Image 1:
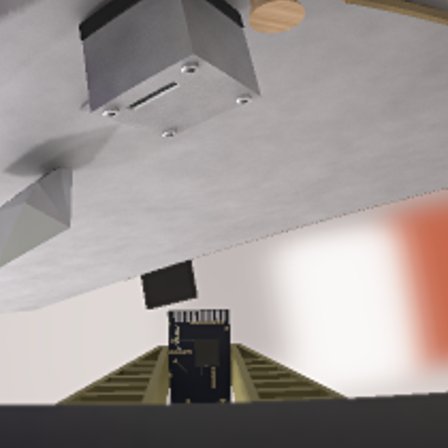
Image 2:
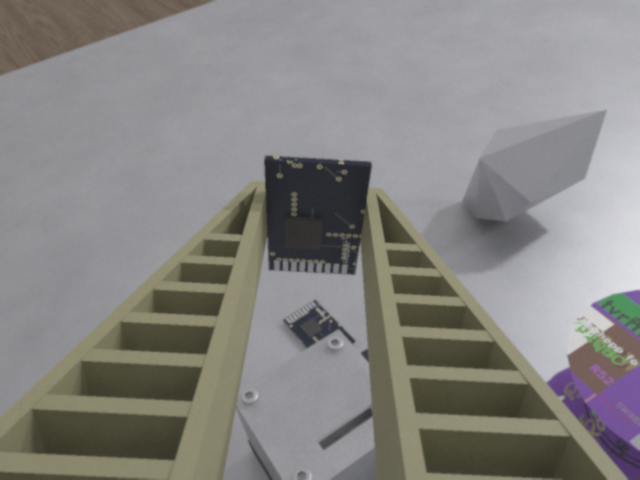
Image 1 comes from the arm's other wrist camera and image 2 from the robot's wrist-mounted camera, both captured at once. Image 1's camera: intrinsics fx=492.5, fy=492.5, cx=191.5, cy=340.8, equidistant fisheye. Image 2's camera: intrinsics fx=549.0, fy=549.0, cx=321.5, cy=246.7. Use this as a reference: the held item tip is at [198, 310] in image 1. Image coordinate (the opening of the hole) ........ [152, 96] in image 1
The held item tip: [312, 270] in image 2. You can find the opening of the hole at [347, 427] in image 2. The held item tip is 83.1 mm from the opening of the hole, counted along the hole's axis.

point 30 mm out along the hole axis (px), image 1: [164, 167]
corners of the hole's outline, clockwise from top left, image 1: [127, 107], [172, 83], [178, 85], [133, 109]
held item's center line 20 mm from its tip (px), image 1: [200, 369]
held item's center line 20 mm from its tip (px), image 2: [315, 212]
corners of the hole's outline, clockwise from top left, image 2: [317, 441], [369, 406], [375, 412], [322, 449]
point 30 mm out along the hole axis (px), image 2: [340, 381]
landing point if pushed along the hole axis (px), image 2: [338, 432]
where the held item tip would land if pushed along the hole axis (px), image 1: [159, 92]
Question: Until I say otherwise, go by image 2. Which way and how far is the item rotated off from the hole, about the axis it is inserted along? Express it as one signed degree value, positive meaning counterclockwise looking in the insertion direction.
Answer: -36°
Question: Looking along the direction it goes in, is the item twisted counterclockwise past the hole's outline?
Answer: No.
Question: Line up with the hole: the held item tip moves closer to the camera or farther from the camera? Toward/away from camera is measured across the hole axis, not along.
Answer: farther
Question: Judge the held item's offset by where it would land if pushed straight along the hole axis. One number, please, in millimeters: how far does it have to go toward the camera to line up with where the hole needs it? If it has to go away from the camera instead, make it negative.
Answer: -1.5 mm
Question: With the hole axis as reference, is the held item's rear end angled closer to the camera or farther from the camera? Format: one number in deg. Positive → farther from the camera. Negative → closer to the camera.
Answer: -6
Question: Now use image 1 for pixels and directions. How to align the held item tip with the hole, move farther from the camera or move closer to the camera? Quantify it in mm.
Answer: 1.9 mm farther
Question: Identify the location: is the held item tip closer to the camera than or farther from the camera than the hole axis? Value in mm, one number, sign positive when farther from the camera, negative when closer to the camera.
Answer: -1.9
